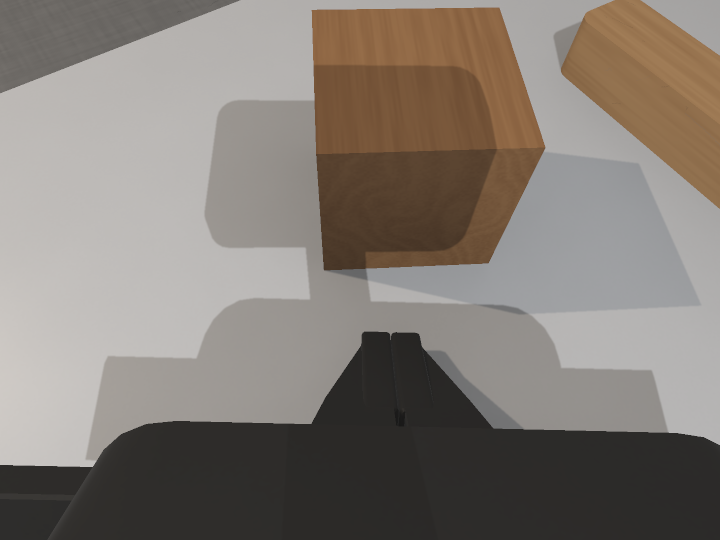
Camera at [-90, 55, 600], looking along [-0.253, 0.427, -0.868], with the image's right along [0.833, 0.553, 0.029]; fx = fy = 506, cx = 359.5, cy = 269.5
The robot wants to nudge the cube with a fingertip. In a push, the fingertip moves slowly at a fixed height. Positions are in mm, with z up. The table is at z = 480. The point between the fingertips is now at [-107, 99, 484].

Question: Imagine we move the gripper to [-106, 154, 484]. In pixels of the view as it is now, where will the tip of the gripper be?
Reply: [490, 197]

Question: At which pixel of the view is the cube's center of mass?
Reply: [406, 146]

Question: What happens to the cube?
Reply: It slides, and turns counterclockwise by about 35° (seen from above).

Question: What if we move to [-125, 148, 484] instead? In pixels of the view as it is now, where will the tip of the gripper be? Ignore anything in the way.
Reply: [423, 183]
